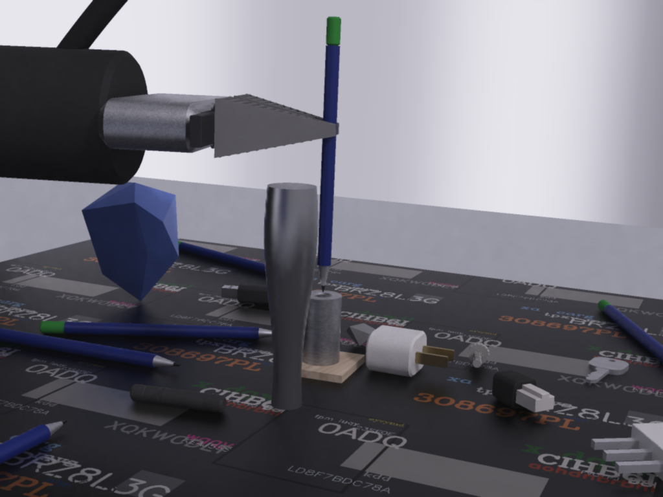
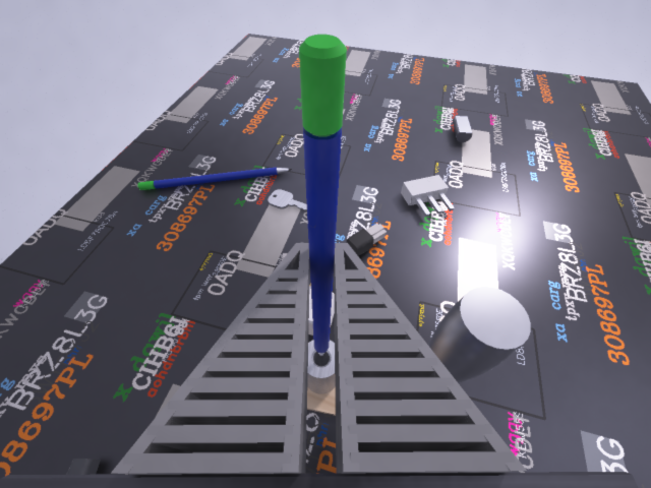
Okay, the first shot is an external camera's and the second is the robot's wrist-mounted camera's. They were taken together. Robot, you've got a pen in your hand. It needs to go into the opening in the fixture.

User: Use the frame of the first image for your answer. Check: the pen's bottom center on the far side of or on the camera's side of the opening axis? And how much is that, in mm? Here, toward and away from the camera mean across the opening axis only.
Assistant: 0.1 mm to the camera's side
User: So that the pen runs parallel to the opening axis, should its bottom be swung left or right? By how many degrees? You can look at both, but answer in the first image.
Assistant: 0°
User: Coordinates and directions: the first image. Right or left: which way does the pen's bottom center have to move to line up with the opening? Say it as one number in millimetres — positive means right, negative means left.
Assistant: -0.3
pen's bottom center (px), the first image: (323, 291)
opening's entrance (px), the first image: (322, 294)
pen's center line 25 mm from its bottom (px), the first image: (324, 247)
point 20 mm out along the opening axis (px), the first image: (323, 259)
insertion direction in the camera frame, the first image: [-0.03, 0.98, 0.20]
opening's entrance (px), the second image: (321, 357)
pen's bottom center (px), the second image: (321, 355)
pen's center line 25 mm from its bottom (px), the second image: (321, 338)
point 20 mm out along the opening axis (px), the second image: (321, 344)
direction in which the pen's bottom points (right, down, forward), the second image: [-0.01, 0.59, 0.81]
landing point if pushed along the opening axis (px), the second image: (321, 356)
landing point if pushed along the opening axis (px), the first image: (322, 295)
